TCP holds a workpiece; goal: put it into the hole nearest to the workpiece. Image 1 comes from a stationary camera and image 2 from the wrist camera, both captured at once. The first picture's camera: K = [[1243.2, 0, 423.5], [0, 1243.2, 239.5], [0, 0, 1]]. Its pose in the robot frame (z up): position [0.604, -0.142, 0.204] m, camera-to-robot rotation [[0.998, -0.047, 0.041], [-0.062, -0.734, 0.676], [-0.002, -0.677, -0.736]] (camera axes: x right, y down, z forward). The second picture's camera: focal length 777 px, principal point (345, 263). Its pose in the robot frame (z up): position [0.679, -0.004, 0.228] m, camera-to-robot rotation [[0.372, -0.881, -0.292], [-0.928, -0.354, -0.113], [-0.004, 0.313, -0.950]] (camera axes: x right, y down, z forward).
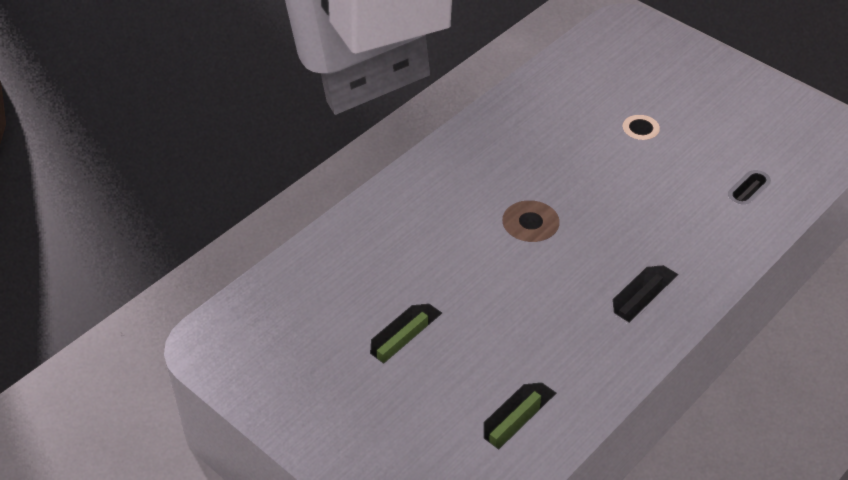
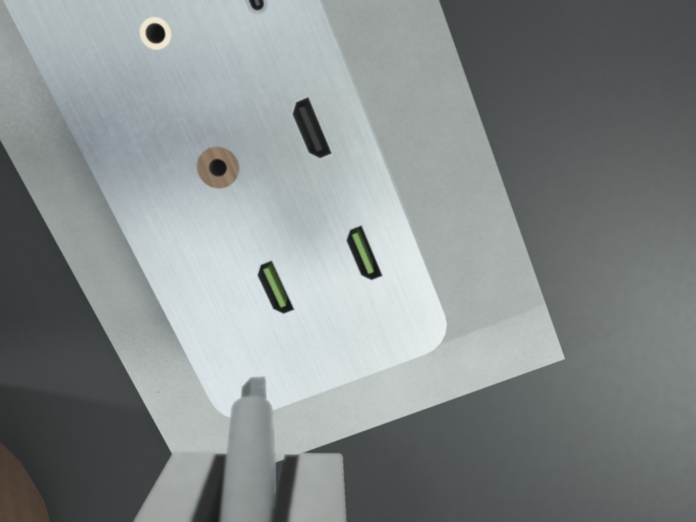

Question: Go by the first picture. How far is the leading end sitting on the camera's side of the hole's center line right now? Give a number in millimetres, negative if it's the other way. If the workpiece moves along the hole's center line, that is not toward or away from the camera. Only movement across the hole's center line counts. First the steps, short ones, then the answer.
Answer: The first picture: leading end at (376, 85), hole at (402, 330)
The second picture: leading end at (255, 407), hole at (274, 288)
Let g be the gap along the axis, d the offset away from the first picture's camera, and s the offset to the right in the first picture
s ≈ -2.8 mm
In the first picture it looks 32.7 mm out along the axis: 0.62 g + 0.78 d + 0.01 s = 32.7
In the second picture it looks 2.3 mm across the axis (right is positive): -0.99 d + 0.13 s = 2.3
Solving: g = 56.2 mm, d = -2.7 mm
Final answer: 2.7
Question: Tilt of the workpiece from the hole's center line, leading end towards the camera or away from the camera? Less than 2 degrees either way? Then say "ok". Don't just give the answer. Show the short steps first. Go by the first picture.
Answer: Leading end at (376, 85)
10 mm back along its center line: (367, 31)
If it were straight, that would be at (373, 25)
The difference has a component of 6.0 px towards the camera
At about 4.87 px/mm, that's 6.0 / 4.87 = 1.2 mm
Its tail end leans asin(1.2 / 10) = 7° that way, so its leading end points away from the camera
Final answer: Away
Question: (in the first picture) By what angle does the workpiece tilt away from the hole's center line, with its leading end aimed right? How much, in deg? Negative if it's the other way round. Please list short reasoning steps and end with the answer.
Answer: Leading end at (376, 85)
10 mm back along its center line: (367, 31)
If it were straight, that would be at (373, 25)
The difference has a component of 6.7 px left
At about 7.85 px/mm, that's 6.7 / 7.85 = 0.9 mm
Its tail end leans asin(0.9 / 10) = 5° that way, so its leading end points right
Final answer: 5
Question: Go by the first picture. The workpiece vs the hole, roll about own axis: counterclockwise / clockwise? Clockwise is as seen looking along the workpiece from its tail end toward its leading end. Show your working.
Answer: Across its leading end, its midline runs from (328, 105) to (423, 65)
Matched to the hole, that would run from (339, 116) to (411, 54)
So it's rolled about 22° clockwise
Final answer: Clockwise
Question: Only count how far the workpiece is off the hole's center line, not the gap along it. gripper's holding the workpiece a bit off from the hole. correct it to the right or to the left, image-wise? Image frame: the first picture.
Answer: to the right
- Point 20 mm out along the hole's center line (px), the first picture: (400, 250)
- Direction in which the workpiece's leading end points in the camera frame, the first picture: [0.08, 0.58, 0.81]
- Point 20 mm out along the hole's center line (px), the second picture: (266, 318)
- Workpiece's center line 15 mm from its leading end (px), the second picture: (252, 458)
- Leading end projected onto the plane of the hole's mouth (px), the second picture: (279, 302)
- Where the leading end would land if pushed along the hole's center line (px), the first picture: (386, 343)
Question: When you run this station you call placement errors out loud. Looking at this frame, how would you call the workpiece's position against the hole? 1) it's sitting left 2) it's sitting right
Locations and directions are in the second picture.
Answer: 2
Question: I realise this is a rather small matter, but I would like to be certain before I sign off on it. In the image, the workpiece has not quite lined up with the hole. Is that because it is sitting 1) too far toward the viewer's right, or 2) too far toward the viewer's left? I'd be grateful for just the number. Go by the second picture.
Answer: 1
